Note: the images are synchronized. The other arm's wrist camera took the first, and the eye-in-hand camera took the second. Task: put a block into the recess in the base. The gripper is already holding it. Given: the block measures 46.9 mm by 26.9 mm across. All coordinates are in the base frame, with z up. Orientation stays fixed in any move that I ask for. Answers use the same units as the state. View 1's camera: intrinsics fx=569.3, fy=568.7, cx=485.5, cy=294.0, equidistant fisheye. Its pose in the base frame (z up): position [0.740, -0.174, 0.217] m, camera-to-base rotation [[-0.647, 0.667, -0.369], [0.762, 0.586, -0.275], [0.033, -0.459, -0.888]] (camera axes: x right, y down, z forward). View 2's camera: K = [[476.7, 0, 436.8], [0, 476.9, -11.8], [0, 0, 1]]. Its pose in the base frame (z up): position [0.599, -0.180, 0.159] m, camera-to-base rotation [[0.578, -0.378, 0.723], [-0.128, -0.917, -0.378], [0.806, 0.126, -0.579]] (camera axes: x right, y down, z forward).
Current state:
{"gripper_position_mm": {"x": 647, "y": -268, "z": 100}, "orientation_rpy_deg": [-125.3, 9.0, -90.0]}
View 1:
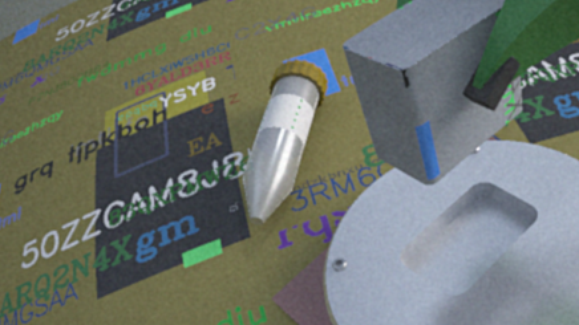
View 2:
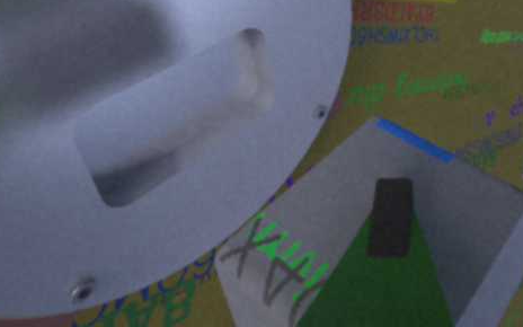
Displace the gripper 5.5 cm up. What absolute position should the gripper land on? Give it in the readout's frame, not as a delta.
{"x": 647, "y": -268, "z": 155}

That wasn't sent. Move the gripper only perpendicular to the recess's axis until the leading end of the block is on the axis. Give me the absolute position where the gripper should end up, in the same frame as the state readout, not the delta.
{"x": 648, "y": -266, "z": 100}
